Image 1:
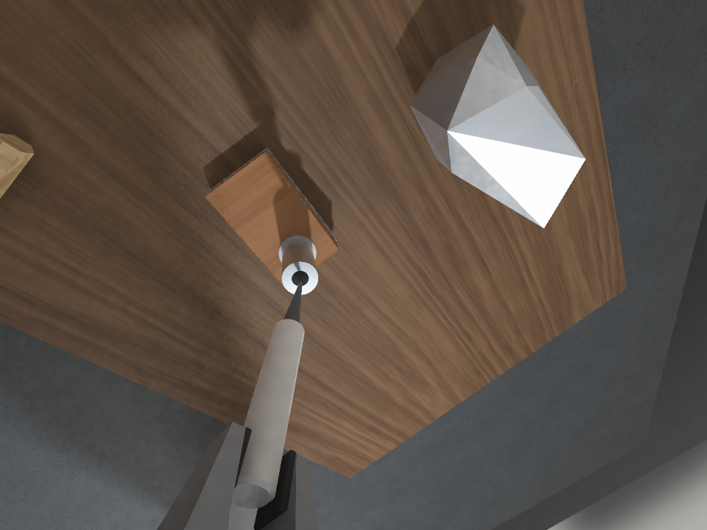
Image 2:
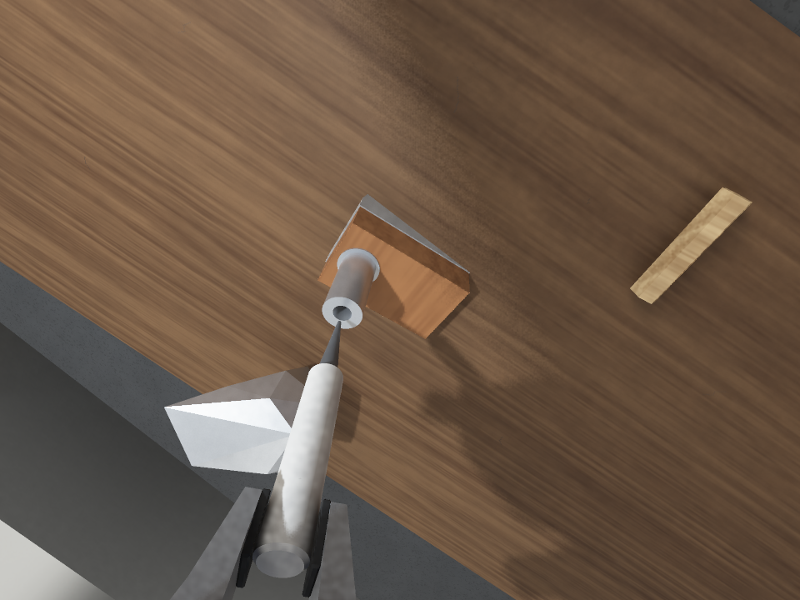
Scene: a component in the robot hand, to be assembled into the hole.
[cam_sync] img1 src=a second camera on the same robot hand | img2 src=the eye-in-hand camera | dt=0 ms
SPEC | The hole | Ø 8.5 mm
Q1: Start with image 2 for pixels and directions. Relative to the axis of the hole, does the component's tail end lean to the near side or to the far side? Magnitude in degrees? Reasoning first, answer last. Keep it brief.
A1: Tip at (339, 322)
50 mm back along its center line: (319, 403)
If it were straight, that would be at (305, 420)
The difference has a component of 17.7 px to the near side
At about 1.84 px/mm, that's 17.7 / 1.84 = 9.6 mm
Its tail end leans asin(9.6 / 50) = 11° that way, so its tip points to the far side
Final answer: near side, 11°

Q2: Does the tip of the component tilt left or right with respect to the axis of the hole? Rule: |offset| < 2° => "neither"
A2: left

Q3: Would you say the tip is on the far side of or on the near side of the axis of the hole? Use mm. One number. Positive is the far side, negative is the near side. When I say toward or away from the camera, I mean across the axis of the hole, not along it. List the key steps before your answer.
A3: Image 2: tip at (339, 322), hole at (342, 313)
Image 1: tip at (300, 283), hole at (300, 278)
Let g be the gap along the axis, d the offset away from image 2's camera, and s the offset to the right in image 2
s ≈ 0.1 mm
In image 2 it looks 4.0 mm out along the axis: 0.67 g + 0.75 d = 4.0
In image 1 it looks 2.2 mm out along the axis: 0.41 g - 0.63 d - 0.66 s = 2.2
Solving: g = 5.8 mm, d = 0.2 mm
Final answer: 0.2
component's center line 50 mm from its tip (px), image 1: (283, 354)
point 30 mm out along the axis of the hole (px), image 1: (303, 307)
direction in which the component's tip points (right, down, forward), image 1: [-0.01, -0.47, 0.88]
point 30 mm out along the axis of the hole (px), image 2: (324, 363)
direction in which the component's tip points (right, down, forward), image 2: [-0.01, -0.47, 0.88]
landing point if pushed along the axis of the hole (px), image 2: (342, 313)
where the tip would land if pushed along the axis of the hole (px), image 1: (300, 278)

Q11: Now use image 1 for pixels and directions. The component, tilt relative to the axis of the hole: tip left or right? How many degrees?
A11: right, 10°
